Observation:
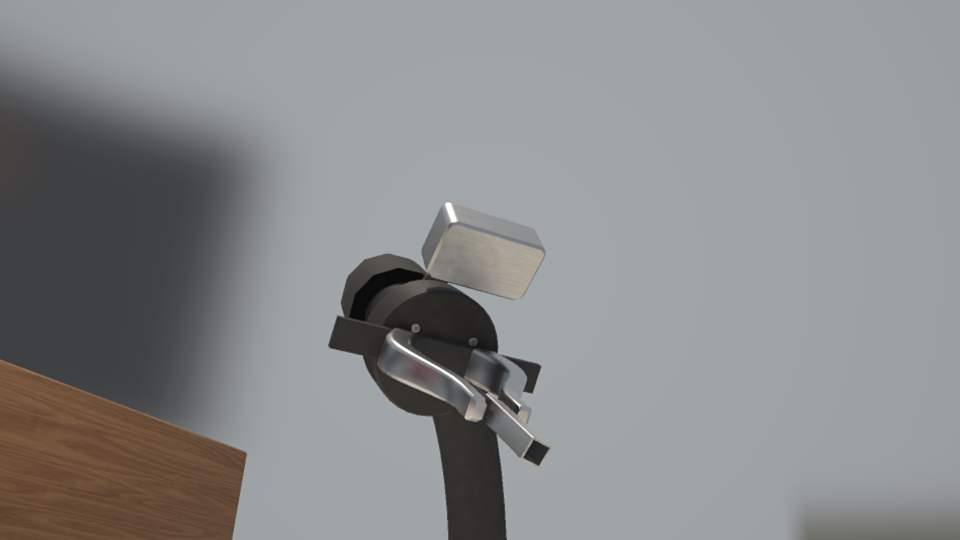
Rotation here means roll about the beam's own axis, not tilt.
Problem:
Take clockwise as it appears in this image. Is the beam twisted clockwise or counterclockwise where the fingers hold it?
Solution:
Clockwise
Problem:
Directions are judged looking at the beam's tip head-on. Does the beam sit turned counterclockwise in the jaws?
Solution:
No
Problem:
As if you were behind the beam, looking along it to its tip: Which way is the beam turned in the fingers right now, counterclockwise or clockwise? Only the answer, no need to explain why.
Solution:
Counterclockwise
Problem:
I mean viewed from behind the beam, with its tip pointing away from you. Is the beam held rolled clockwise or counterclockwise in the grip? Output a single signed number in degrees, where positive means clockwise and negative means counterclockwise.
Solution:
-14
